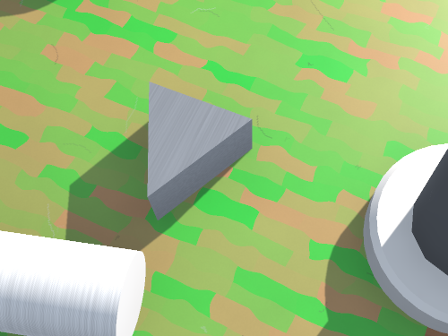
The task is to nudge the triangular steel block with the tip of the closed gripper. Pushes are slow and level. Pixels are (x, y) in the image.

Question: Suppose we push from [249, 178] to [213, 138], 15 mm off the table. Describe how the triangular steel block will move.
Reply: It slides, and turns counterclockwise by about 30° (seen from above).
